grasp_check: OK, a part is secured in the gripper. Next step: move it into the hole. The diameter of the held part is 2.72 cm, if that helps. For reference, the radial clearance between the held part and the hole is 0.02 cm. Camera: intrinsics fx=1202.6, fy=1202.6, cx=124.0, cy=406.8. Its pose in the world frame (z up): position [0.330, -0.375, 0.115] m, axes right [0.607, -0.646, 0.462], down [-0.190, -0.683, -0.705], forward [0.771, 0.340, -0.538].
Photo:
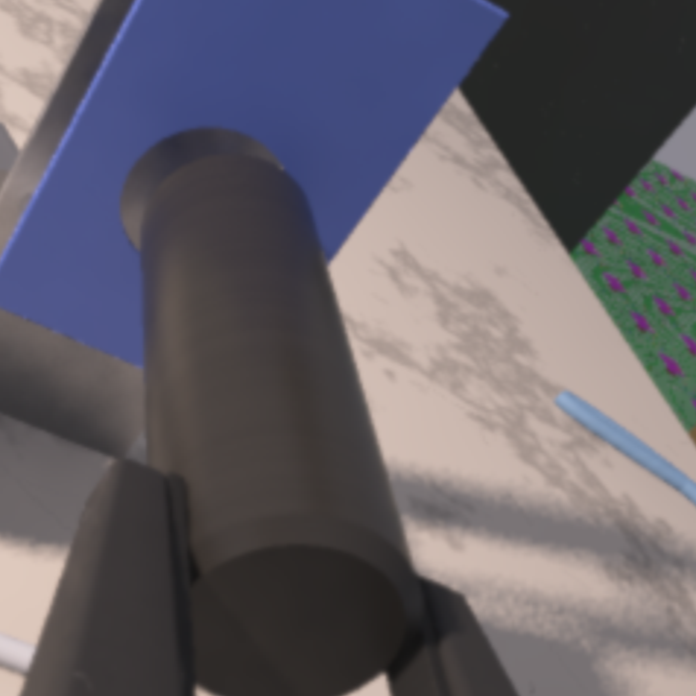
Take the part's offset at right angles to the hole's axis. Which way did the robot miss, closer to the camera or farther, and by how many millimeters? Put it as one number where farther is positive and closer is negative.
+2 mm
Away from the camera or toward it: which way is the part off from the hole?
away
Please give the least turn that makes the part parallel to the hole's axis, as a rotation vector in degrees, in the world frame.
[1, -1, 1]
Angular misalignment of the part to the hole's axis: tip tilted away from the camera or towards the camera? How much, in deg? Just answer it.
Away, 2.0 deg
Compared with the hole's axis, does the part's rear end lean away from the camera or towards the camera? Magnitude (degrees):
Towards, 2.0 deg
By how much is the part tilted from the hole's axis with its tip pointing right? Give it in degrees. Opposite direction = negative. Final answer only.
-0.4
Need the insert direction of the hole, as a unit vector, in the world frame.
[0.73, 0.68, 0.00]
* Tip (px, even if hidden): (226, 228)
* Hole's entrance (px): (205, 207)
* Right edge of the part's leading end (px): (299, 218)
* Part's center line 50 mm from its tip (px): (254, 412)
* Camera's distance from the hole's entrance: 19.5 cm
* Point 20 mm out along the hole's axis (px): (213, 272)
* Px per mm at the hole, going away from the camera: 5.6
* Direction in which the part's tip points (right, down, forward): [0.00, -0.58, 0.82]
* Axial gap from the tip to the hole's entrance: 4 mm
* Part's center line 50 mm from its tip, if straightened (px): (252, 424)
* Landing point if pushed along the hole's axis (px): (224, 216)
